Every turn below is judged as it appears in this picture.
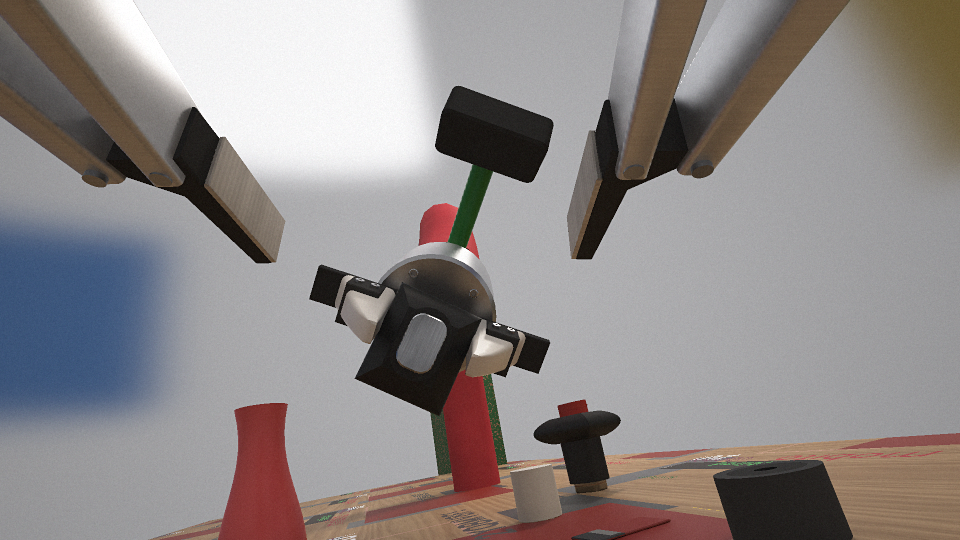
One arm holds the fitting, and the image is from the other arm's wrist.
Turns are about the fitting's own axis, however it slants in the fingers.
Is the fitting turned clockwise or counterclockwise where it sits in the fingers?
clockwise
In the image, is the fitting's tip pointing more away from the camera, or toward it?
toward
